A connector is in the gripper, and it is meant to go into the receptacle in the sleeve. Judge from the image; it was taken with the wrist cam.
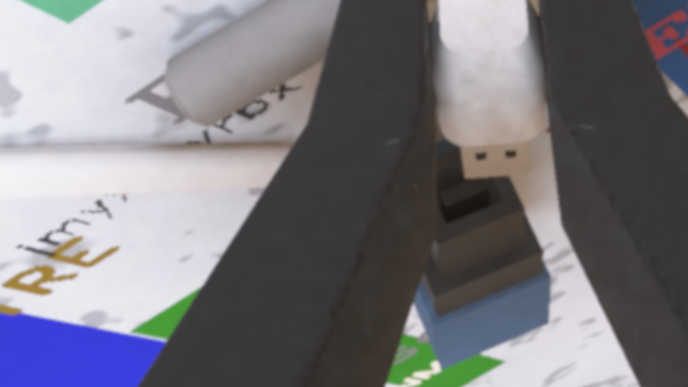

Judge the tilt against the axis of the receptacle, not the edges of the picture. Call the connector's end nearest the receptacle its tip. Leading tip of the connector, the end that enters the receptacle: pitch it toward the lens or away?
Away
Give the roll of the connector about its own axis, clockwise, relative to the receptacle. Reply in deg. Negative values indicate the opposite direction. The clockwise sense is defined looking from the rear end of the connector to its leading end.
19.9
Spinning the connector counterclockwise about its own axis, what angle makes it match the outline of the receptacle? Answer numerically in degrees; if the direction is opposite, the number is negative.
19.9
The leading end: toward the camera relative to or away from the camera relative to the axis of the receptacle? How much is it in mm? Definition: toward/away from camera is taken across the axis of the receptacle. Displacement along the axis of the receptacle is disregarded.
toward, 2.4 mm
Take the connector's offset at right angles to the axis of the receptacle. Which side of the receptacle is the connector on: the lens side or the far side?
the lens side
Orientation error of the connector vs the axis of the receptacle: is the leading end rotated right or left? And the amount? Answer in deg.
right, 1.5 deg
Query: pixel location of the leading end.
(496, 150)
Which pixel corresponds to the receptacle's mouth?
(463, 188)
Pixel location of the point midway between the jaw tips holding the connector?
(485, 32)
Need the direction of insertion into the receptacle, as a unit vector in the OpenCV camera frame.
[0.03, 0.51, 0.86]
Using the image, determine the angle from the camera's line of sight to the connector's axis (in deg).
27.8 deg
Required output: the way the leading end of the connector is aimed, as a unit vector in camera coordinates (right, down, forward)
[0.06, 0.55, 0.83]
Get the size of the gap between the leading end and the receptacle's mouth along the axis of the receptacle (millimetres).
16.5 mm
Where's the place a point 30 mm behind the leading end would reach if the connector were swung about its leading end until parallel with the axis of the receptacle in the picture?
(491, 28)
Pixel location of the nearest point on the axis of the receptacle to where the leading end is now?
(459, 134)
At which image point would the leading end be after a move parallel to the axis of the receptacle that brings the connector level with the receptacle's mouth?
(498, 202)
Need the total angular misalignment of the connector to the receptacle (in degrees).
3.3 deg
